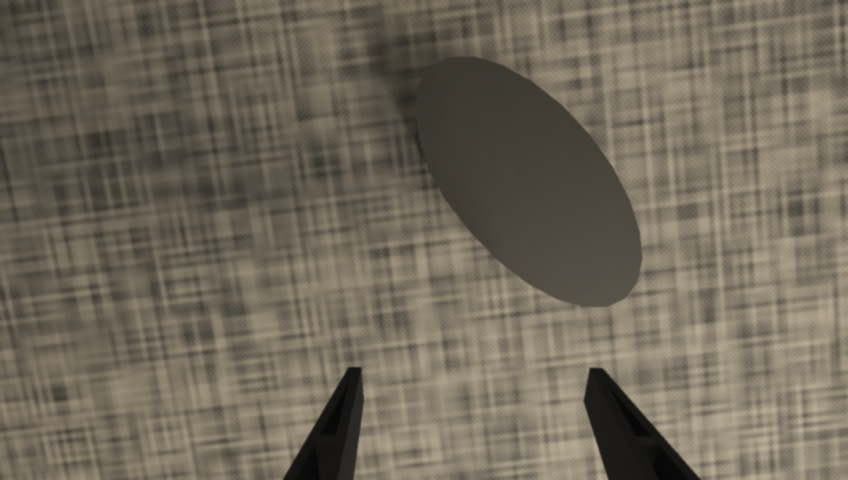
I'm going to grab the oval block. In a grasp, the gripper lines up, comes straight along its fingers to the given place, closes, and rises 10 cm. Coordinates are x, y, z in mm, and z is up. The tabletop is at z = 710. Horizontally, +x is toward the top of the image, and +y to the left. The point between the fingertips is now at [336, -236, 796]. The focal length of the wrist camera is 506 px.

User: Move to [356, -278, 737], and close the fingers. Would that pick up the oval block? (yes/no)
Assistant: no
